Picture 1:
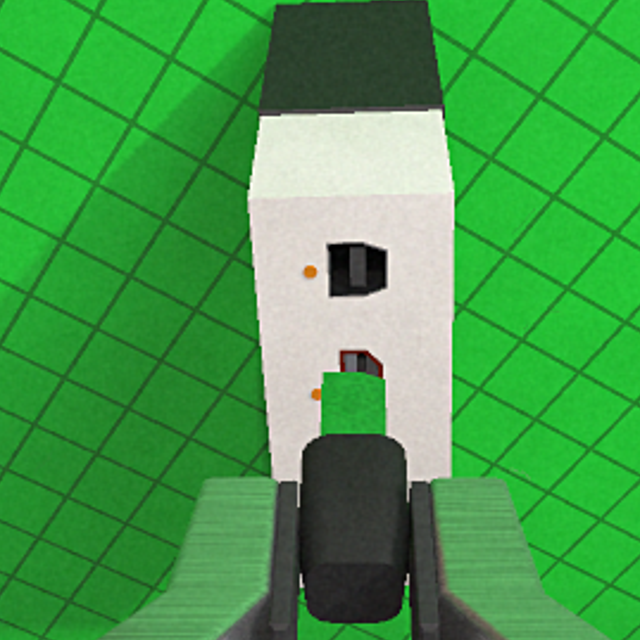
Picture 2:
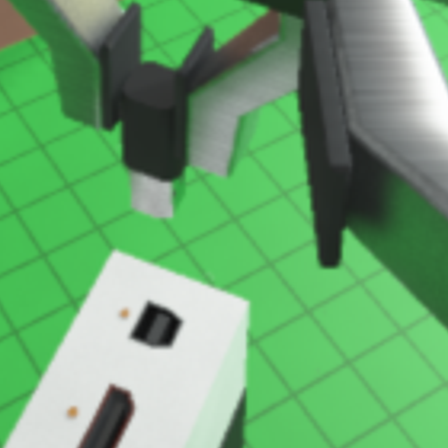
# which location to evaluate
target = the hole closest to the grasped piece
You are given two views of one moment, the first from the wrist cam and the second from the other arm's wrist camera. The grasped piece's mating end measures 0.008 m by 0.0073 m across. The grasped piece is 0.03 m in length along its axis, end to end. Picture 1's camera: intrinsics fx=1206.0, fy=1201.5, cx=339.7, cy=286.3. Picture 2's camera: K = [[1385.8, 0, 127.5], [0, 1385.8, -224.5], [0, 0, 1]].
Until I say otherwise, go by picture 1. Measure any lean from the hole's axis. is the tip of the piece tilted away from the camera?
no

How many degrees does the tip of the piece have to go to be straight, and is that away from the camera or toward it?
3°, away from the camera

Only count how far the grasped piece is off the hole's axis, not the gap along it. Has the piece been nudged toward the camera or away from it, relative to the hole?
Toward it

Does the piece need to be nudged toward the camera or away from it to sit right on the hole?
Away from it

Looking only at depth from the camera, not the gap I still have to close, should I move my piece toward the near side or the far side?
Toward the far side.
